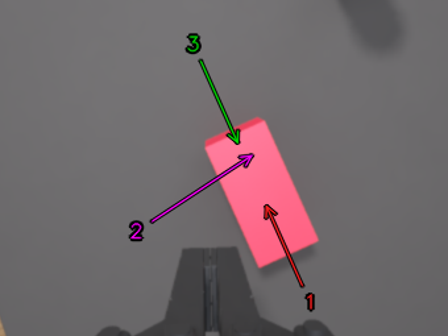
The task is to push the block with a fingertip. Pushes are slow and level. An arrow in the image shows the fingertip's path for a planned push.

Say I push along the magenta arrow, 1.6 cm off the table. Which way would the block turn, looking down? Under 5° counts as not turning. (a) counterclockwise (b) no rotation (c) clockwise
c

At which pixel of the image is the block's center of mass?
(258, 187)

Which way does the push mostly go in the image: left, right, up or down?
right

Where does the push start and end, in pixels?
From (151, 221) to (251, 155)
